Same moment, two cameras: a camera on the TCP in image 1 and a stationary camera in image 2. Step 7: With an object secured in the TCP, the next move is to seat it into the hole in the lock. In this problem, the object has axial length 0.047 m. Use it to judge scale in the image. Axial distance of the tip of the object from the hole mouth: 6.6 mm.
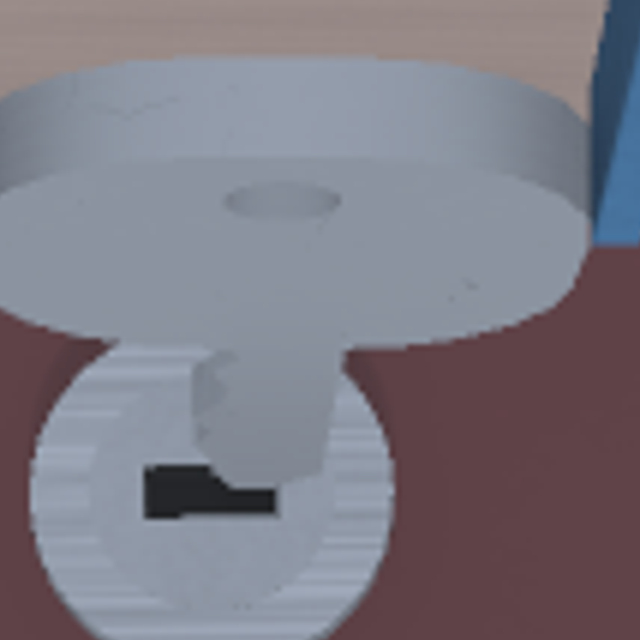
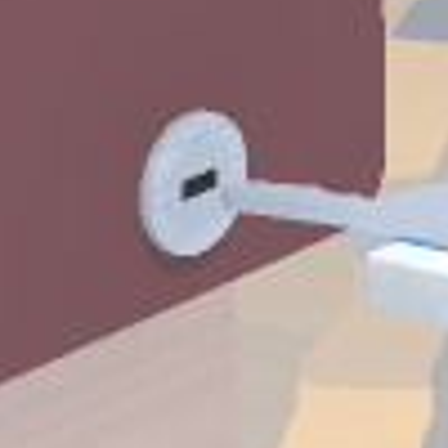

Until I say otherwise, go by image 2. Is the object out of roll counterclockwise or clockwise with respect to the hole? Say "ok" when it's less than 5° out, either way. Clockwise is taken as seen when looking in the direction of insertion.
ok

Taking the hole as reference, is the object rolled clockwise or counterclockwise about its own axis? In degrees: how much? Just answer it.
1° clockwise

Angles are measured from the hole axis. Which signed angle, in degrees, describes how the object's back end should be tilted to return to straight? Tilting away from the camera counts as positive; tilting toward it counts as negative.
+5°

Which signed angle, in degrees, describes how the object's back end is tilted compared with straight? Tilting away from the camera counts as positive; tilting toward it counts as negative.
-5°

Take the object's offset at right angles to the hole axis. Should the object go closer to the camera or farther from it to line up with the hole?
Farther

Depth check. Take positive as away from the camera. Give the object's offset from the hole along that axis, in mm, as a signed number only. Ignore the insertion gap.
-2

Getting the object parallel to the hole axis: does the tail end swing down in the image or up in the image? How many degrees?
6° down

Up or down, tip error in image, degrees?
Down 6°
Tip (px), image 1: (252, 464)
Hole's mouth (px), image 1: (211, 491)
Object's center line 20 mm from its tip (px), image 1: (264, 344)
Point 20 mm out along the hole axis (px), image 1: (201, 323)
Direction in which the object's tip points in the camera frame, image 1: [0.00, 0.04, 1.00]
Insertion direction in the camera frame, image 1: [0.03, 0.17, 0.98]
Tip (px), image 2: (227, 191)
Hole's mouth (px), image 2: (198, 184)
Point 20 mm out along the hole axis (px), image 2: (321, 220)
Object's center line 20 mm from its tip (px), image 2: (347, 208)
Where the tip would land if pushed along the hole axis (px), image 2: (187, 180)
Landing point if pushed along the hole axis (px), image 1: (253, 514)
